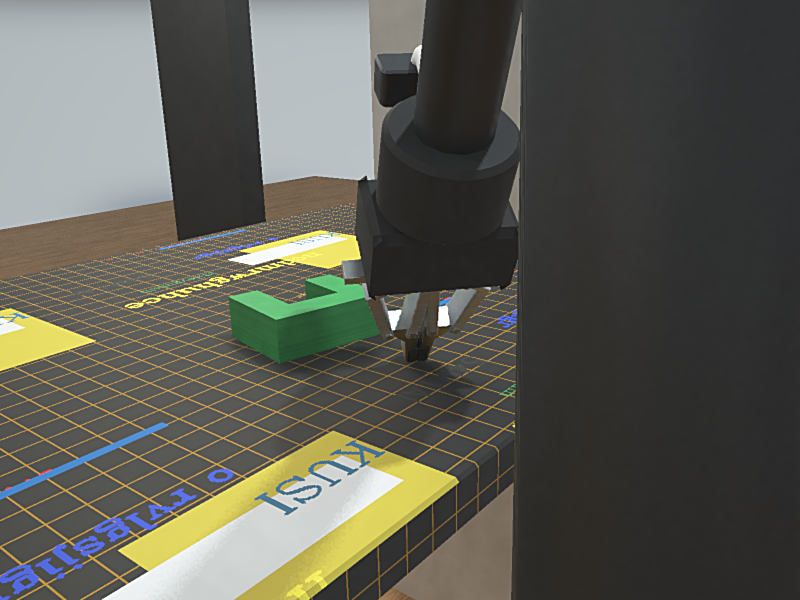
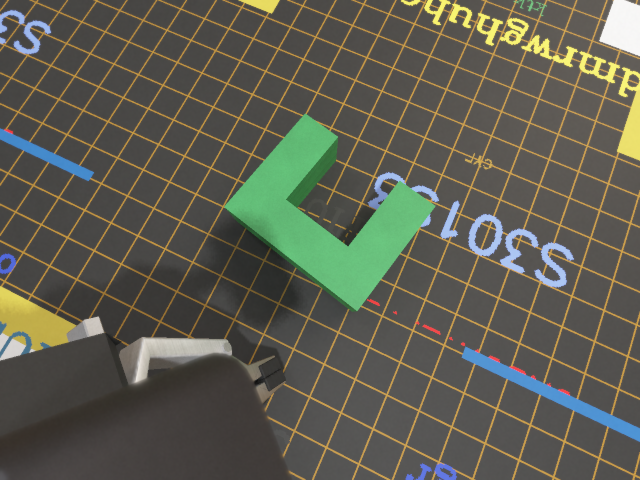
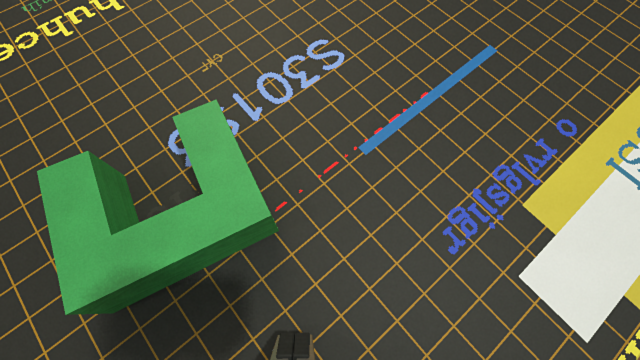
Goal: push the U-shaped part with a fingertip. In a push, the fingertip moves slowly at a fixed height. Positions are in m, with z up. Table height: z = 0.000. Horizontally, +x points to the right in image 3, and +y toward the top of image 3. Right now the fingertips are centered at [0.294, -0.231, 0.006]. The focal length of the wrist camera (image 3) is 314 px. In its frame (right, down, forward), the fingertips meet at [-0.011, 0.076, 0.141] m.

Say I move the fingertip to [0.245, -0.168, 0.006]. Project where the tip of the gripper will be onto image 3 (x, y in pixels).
[205, 214]

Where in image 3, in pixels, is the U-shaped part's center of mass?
[169, 212]

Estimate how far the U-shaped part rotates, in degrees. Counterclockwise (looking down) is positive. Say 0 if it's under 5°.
17

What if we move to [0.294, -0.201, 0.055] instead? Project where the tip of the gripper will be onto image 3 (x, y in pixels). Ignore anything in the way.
[288, 268]

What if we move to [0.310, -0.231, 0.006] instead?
[332, 349]

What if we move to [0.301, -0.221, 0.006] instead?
[310, 326]
